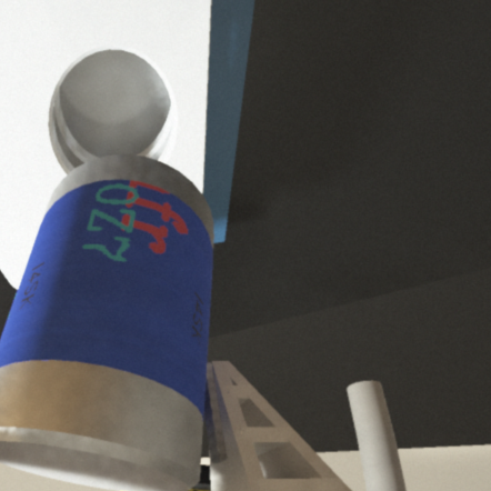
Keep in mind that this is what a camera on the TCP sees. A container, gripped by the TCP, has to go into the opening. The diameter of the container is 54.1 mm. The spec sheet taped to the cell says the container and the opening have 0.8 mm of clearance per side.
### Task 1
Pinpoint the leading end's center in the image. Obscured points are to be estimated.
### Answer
(126, 240)

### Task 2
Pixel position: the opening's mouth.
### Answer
(111, 135)

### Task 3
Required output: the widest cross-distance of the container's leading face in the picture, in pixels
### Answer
156

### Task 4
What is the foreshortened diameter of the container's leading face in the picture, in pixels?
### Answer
134

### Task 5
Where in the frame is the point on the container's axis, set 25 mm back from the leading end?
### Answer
(114, 301)

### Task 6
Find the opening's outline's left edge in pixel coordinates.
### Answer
(52, 131)

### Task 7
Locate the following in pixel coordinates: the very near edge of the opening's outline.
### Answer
(116, 51)

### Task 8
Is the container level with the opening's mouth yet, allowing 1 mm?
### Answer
no

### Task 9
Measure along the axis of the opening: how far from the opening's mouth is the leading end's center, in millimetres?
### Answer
80.2 mm

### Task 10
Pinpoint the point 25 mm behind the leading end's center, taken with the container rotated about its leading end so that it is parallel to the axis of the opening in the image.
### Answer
(122, 302)

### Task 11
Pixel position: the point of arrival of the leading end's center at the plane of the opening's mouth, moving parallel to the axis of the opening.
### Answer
(135, 100)

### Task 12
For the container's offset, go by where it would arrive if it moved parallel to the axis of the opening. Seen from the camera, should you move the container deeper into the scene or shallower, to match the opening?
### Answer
Deeper

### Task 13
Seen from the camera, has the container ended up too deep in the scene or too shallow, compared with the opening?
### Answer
Too shallow

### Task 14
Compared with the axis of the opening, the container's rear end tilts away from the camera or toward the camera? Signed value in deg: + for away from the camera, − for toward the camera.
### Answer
0

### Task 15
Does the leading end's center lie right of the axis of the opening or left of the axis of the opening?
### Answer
right

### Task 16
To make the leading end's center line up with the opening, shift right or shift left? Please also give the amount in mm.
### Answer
9.1 mm left

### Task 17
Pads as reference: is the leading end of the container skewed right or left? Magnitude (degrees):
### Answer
11° right

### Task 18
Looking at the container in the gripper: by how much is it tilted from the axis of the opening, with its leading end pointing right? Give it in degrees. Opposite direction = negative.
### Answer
6
